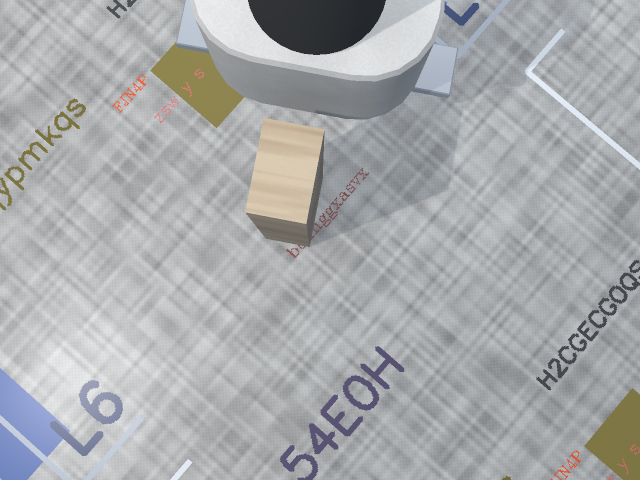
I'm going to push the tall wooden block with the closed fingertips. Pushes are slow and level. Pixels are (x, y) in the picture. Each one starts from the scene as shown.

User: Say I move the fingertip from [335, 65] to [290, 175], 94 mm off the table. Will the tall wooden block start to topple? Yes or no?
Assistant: Yes

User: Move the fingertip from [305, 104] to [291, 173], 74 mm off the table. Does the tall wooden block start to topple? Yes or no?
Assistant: Yes
